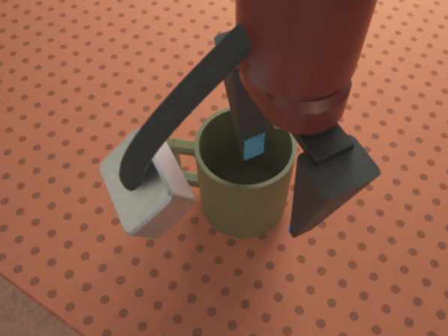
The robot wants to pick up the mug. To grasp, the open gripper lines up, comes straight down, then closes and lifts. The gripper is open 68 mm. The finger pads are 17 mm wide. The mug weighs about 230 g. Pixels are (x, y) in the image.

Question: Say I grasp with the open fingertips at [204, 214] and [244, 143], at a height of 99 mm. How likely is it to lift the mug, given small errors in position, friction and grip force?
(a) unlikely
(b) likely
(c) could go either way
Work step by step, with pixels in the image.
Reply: Way in: clear.
Between the pads: nothing. They close 9 mm short of it.
Answer: a
